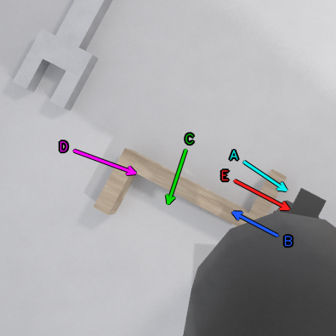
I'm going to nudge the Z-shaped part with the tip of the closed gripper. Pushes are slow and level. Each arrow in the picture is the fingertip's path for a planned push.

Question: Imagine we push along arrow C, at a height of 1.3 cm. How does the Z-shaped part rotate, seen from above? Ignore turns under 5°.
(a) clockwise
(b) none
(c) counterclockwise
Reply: c
